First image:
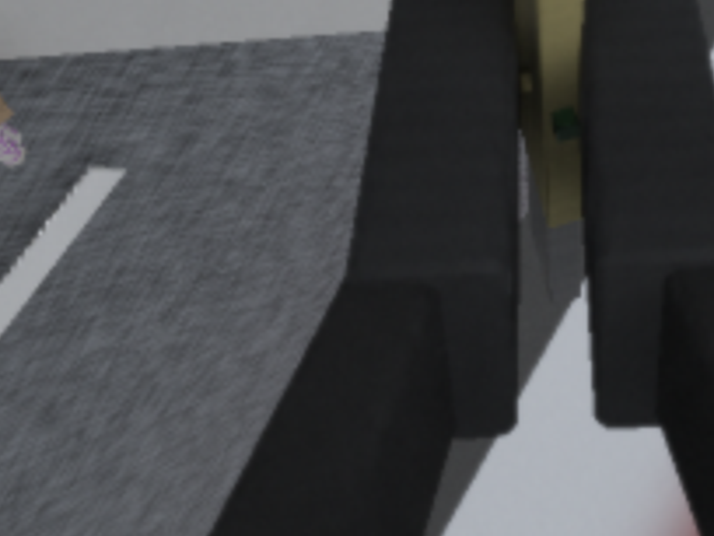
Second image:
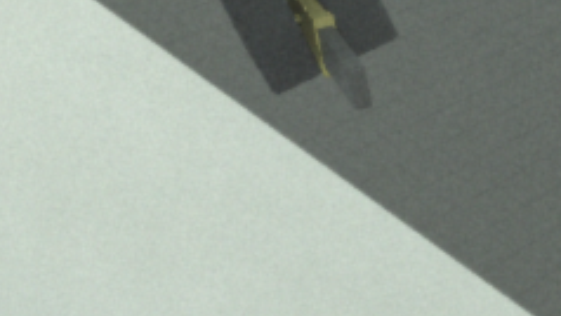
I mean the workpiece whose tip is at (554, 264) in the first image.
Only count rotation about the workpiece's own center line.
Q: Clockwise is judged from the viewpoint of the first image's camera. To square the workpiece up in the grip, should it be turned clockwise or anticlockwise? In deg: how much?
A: 14° clockwise

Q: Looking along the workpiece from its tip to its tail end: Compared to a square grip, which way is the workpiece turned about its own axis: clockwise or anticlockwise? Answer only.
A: clockwise

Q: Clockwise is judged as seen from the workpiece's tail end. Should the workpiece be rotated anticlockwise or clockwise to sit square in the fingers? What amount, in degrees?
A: 14° clockwise

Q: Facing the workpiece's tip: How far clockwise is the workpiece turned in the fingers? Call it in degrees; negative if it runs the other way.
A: +14
